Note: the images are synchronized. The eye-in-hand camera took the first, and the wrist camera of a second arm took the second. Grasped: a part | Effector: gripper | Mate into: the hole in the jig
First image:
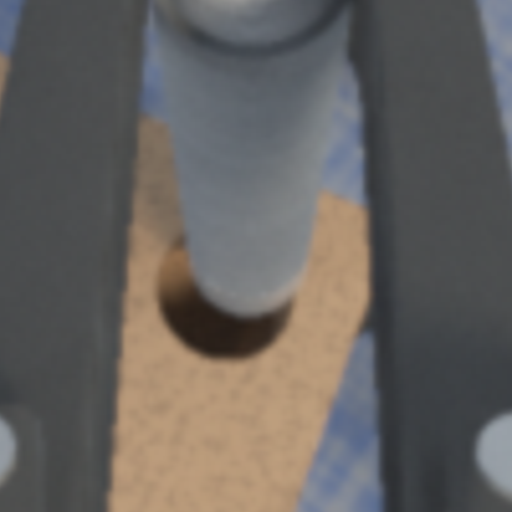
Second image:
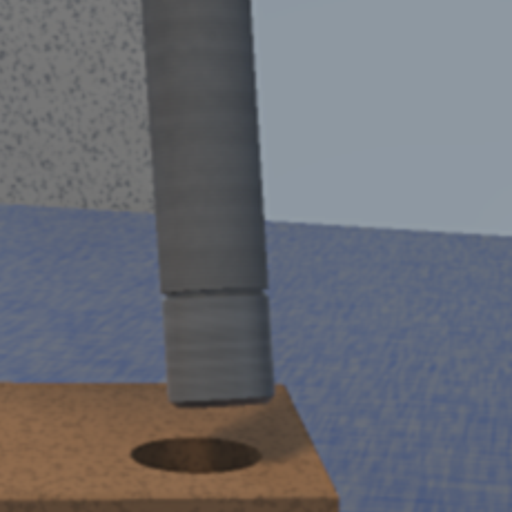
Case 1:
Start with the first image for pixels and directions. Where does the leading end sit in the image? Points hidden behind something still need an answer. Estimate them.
(248, 257)
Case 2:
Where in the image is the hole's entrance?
(226, 290)
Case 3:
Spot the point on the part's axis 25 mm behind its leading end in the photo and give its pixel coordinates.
(249, 217)
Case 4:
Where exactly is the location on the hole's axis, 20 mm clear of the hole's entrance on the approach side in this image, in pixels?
(265, 266)
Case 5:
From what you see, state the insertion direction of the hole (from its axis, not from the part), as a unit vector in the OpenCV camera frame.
[-0.26, 0.26, 0.93]
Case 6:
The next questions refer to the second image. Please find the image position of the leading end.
(222, 405)
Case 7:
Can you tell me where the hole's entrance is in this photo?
(196, 454)
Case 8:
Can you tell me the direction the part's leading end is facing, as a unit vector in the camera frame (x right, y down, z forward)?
[0.05, 0.99, 0.09]
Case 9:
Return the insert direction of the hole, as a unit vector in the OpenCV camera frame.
[-0.05, 0.95, 0.29]
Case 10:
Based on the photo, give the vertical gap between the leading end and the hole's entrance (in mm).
6.7
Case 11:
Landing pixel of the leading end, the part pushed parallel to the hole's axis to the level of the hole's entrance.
(221, 454)
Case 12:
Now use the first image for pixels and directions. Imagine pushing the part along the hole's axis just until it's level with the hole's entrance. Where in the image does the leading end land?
(236, 265)
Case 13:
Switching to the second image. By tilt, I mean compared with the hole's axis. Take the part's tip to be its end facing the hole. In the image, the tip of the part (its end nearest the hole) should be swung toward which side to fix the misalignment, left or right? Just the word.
left
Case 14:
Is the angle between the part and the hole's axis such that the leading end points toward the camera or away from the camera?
toward
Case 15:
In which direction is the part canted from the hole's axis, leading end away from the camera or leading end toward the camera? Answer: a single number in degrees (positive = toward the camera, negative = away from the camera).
12
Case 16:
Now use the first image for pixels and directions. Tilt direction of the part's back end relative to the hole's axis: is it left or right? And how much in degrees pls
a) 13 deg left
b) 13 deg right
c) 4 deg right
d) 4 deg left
a
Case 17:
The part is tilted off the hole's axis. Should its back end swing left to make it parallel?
no
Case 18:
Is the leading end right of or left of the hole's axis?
right
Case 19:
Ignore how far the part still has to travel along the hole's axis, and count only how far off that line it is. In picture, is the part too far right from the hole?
Yes
